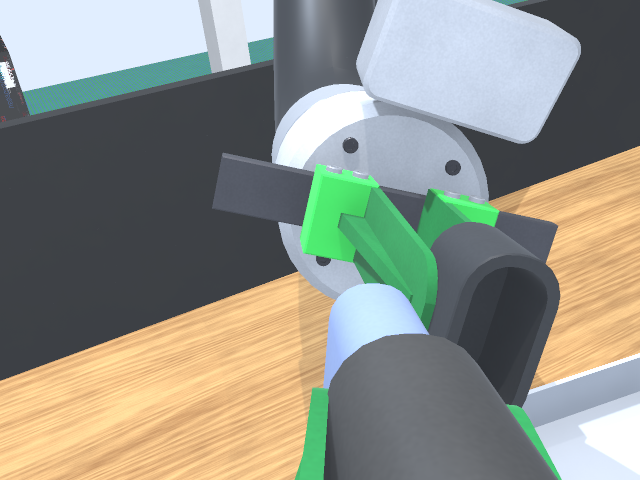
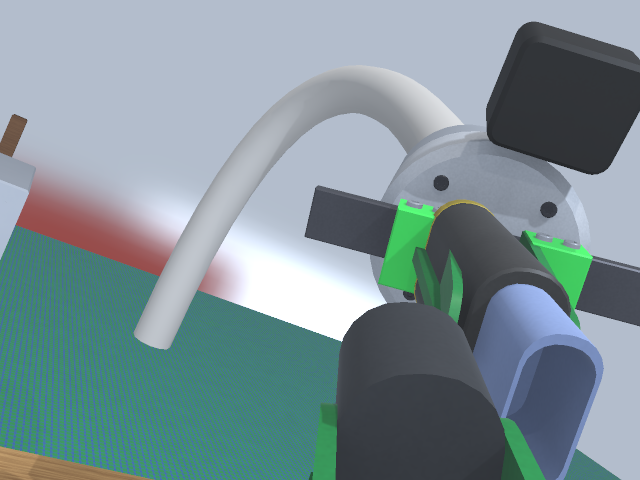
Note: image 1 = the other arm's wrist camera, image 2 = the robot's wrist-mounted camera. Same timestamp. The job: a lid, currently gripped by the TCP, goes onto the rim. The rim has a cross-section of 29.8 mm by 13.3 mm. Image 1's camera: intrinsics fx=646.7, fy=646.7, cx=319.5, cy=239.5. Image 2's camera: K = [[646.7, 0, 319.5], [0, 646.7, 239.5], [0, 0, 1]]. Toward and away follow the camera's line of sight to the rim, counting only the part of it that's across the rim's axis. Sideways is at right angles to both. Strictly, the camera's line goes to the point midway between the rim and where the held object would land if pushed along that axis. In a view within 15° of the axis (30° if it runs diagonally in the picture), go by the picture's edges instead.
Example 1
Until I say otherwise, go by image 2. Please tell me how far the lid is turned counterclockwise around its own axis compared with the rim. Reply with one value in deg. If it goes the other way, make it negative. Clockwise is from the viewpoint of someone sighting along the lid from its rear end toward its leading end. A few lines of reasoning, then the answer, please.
Across its leading end, its midline runs from x=335, y=409 to x=462, y=419
Matched to the rim, that would run from x=336, y=400 to x=460, y=428
So it's rolled about 9° counterclockwise
Answer: +9

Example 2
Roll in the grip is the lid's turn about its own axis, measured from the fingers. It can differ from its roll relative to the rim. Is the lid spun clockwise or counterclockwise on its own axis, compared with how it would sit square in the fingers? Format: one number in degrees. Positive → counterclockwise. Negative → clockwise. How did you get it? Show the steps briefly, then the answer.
Across its leading end, its midline runs from x=335, y=409 to x=462, y=419
Square in the fingers, that would run from x=335, y=408 to x=462, y=419
So it's rolled about 1° counterclockwise
Answer: +1

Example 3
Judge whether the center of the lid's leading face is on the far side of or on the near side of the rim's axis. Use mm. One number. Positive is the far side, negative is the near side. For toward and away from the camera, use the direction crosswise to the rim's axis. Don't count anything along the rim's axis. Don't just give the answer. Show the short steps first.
Image 2: leading end at x=398, y=414, rim at x=543, y=419
Image 1: leading end at x=494, y=347, rim at x=365, y=371
Let g be the gap along the axis, d the offset away from image 2's camera, and s the offset to the right in image 2
s ≈ -20.3 mm
In image 2 it looks -9.0 mm out along the axis: 0.55 g + 0.82 d + 0.13 s = -9.0
In image 1 it looks -3.2 mm out along the axis: 0.49 g - 0.49 d + 0.72 s = -3.2
Solving: g = 9.3 mm, d = -14.0 mm
Answer: -14.0
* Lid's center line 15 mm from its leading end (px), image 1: x=468, y=314
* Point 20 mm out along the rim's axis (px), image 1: x=349, y=320
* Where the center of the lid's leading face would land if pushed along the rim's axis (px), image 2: x=394, y=384
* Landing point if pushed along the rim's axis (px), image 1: x=514, y=372

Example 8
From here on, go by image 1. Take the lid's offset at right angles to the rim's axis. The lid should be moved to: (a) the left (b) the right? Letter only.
a

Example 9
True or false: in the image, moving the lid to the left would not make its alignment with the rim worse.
True
